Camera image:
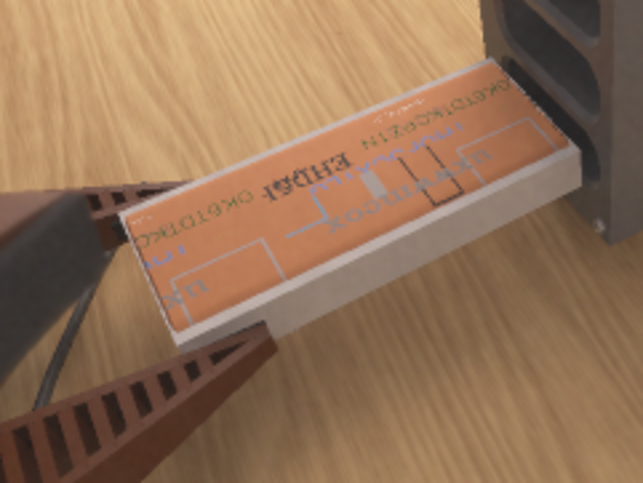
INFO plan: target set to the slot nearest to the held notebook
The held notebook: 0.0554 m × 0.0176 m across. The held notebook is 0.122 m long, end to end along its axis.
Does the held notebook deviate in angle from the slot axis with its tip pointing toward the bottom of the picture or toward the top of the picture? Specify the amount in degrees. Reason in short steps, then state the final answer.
Tip at [533, 118]
50 mm back along its center line: [394, 182]
If it were straight, that would be at [392, 177]
The difference has a component of 5.9 px toward the bottom of the picture
At about 3.33 px/mm, that's 5.9 / 3.33 = 1.8 mm
Its tail end leans asin(1.8 / 50) = 2° that way, so its tip points toward the top of the picture
Final answer: up, 2°
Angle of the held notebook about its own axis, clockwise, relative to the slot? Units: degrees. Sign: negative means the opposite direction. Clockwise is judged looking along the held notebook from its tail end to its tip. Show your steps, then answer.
Across its tip, its midline runs from [492, 74] to [580, 167]
Matched to the slot, that would run from [492, 76] to [579, 165]
So it's rolled about 2° clockwise
Final answer: 2
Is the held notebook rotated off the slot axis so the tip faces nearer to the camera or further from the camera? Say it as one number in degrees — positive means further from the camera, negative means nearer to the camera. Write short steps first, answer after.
If it were straight, the held notebook would be seen about 69° from end-on
It's seen about 70° from end-on
Its tail end leans 70 - 69 = 1° further from the camera, so its tip points nearer to the camera
Final answer: -1
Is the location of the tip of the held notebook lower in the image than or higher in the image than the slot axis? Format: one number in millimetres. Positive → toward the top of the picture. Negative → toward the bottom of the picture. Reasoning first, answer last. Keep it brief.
Tip at [533, 118], slot at [547, 120]
Gap along the axis ≈ 3.2 mm
Pushed straight in, it lands at [542, 115]
Its miss has a component of 6.9 px toward the top of the picture
Scale that way ≈ 3.12 px/mm
Offset = 6.9 / 3.12 = 2.2 mm
Final answer: 2.2
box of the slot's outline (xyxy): [503, 61, 596, 183]
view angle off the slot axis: 68°
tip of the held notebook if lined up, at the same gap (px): [539, 124]
